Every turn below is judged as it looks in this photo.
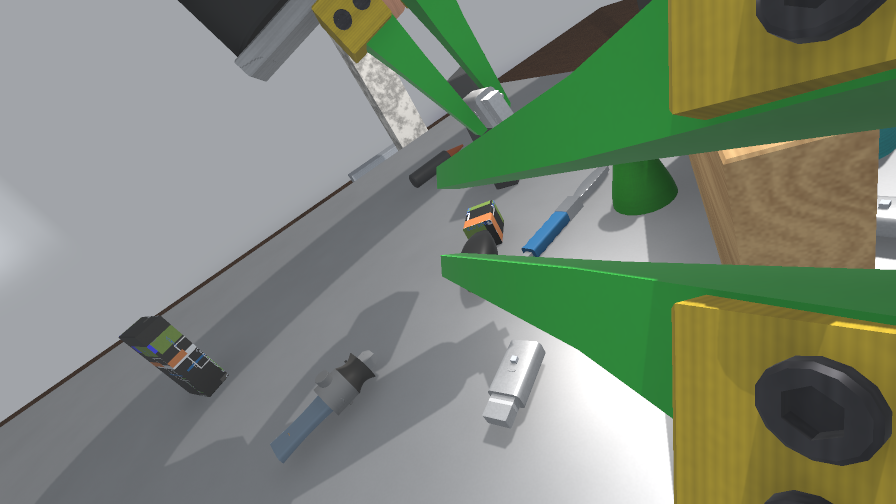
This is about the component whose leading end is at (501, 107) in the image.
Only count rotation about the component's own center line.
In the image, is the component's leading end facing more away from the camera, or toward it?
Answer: Toward
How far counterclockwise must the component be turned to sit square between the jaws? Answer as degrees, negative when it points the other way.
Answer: 5
